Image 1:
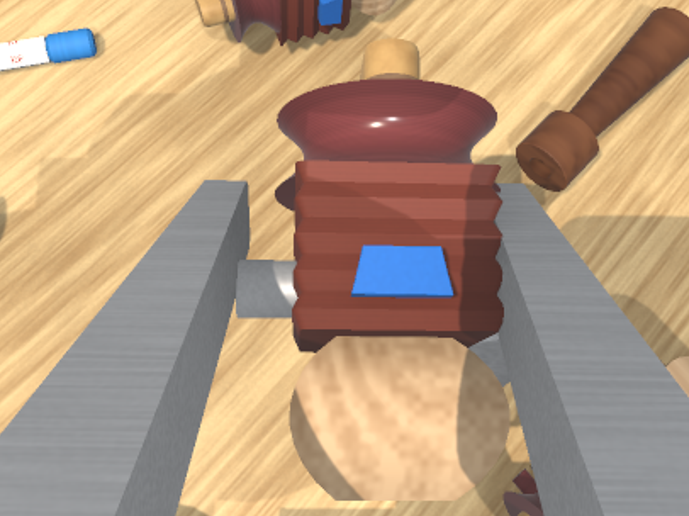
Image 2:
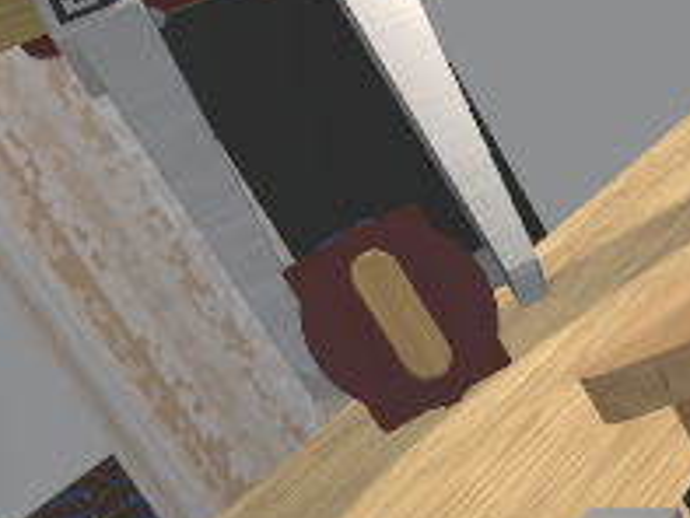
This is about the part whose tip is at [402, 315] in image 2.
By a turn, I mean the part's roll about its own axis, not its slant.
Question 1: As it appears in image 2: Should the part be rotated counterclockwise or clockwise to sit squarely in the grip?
clockwise

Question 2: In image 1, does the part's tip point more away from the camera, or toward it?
away

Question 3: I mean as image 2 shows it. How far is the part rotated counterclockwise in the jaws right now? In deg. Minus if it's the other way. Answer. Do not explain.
4

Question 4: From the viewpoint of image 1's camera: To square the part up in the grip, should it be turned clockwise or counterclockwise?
counterclockwise

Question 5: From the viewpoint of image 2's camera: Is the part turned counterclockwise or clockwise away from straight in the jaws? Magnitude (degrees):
4° counterclockwise
